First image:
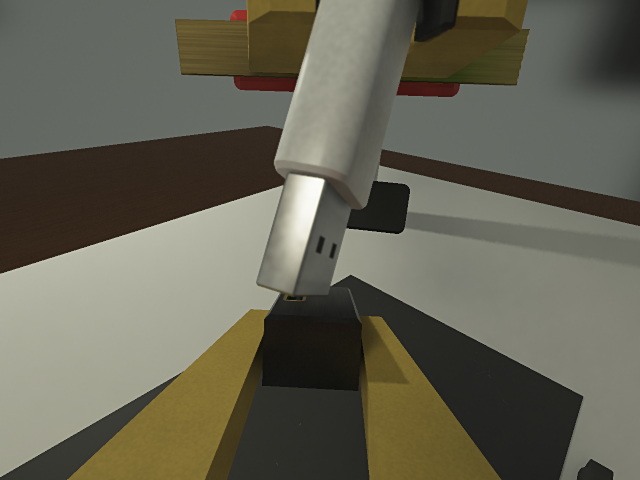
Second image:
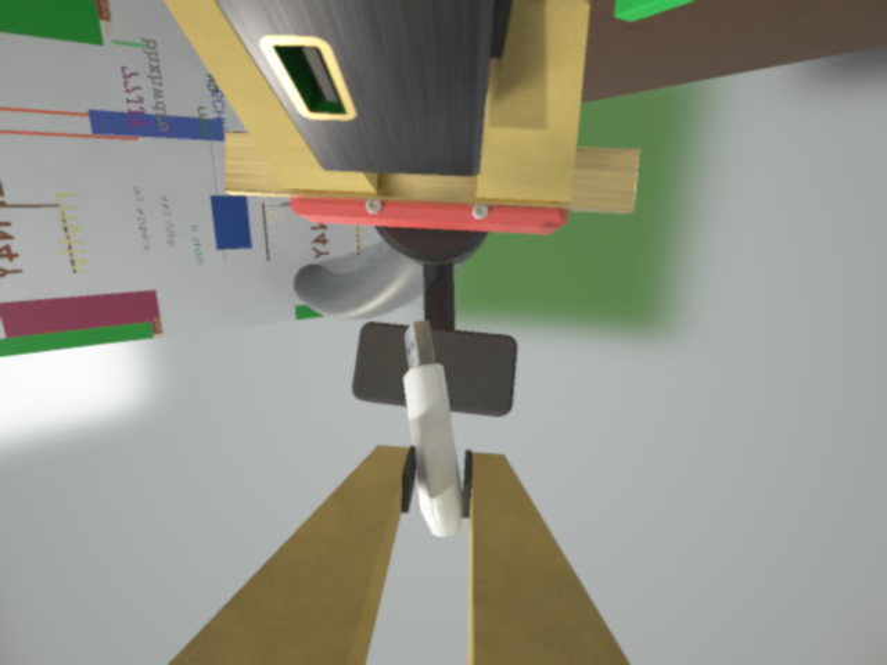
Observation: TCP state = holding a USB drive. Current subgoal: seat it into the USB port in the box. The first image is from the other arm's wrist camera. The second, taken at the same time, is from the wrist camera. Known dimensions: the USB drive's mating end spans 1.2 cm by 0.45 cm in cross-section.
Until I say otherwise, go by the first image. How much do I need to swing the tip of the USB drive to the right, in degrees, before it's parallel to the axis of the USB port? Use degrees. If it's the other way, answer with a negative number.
13

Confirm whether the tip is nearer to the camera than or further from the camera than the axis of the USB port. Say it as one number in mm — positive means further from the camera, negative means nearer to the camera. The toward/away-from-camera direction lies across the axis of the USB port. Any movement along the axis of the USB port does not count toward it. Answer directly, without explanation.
-77

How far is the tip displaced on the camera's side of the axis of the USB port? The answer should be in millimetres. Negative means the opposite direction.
77

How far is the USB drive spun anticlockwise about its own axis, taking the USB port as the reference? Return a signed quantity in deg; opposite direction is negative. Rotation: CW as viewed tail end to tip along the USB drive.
-18

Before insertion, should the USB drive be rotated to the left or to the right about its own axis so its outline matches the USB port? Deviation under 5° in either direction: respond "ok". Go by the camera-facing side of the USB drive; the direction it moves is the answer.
right

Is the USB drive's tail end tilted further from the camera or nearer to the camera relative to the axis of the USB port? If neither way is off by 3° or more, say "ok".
further

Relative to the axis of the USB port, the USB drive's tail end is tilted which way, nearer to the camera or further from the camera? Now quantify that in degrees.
further, 7°

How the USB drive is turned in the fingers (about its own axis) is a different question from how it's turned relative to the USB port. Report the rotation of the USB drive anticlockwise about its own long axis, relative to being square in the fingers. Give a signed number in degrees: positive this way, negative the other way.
-17
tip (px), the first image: [295, 291]
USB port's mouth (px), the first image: [295, 295]
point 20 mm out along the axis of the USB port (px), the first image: [297, 237]
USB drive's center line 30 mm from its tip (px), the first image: [363, 47]
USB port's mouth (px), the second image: [313, 83]
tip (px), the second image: [416, 327]
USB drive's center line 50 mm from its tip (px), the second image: [444, 521]
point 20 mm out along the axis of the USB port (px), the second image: [296, 251]
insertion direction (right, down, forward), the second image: [0.07, -0.99, 0.10]
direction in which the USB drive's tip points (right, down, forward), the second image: [-0.15, -0.96, 0.25]
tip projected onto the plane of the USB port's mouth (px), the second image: [420, 260]
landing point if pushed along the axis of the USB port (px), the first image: [289, 447]
